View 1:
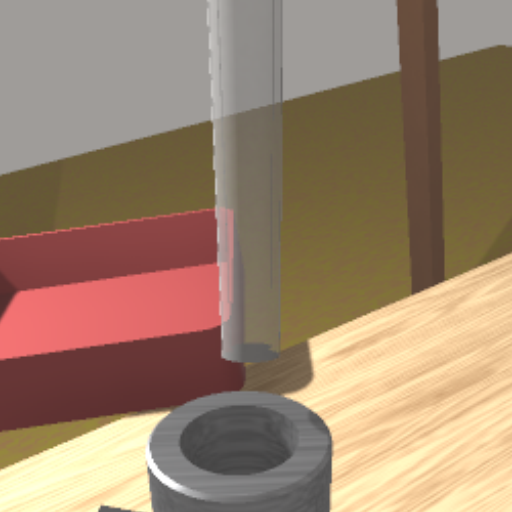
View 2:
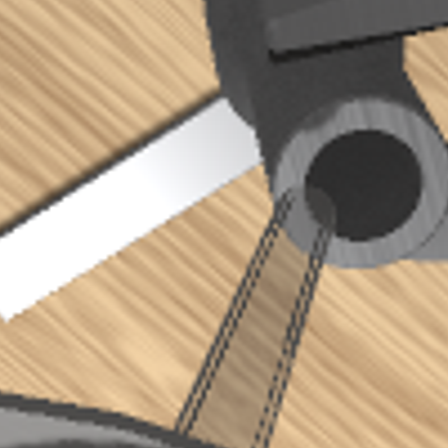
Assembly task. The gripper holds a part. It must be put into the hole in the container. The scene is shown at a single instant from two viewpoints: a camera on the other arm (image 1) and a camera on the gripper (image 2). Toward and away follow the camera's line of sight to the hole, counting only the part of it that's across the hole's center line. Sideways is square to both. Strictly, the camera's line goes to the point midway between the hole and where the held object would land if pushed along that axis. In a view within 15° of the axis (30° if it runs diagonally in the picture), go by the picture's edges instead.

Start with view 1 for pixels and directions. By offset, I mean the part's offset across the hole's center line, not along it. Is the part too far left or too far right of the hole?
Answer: right
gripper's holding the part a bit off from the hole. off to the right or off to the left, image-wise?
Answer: to the right
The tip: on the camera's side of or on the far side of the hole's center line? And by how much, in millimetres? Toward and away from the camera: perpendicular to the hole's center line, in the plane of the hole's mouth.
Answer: Far side, 5.8 mm
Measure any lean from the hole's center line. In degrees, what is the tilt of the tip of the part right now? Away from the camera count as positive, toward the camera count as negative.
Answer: -16°
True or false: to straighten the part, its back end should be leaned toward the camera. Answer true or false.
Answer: true
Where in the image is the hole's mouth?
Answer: [240, 437]
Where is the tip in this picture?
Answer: [251, 355]
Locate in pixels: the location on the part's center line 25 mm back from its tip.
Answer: [246, 78]
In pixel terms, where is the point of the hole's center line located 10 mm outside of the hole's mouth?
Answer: [236, 342]
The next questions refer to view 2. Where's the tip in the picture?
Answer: [306, 213]
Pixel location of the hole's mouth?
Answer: [363, 186]
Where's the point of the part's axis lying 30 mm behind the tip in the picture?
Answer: [242, 382]
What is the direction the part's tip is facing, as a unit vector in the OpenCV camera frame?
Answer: [0.21, -0.48, 0.85]
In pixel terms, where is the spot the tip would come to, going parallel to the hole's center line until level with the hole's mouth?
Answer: [299, 192]
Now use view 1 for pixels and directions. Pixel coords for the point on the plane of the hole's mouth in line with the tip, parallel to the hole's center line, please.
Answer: [252, 403]
